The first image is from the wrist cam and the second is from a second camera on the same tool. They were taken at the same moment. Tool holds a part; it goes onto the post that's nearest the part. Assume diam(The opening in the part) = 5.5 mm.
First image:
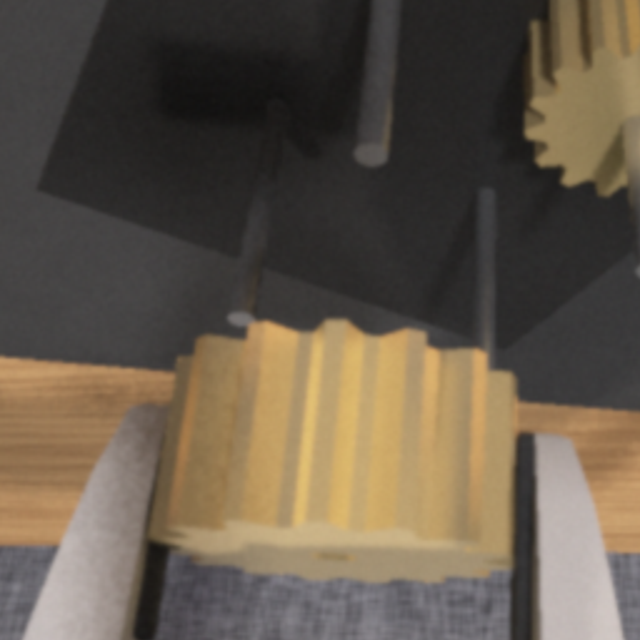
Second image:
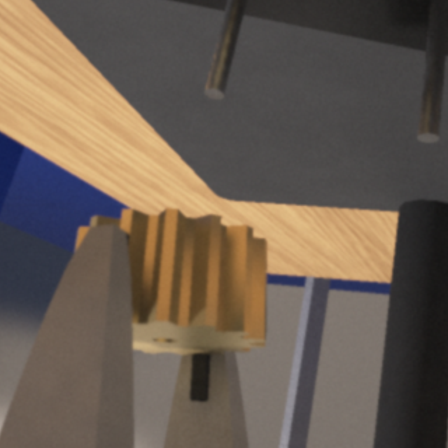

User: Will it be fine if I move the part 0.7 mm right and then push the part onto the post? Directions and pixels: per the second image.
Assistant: No. Swing the part's rear end 9° left and 5° to the far side, pivoting on its leading end. Then make that move, and slide it straight on.
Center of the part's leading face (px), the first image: (350, 384)
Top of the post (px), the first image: (371, 155)
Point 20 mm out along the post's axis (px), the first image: (360, 260)
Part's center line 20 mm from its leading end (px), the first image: (335, 542)
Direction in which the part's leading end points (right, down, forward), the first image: [0.04, -0.91, 0.41]
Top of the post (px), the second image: (214, 94)
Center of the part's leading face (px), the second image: (173, 243)
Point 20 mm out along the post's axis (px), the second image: (196, 165)
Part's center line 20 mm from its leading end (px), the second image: (166, 332)
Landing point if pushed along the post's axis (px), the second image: (211, 93)
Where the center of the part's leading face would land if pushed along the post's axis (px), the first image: (373, 152)
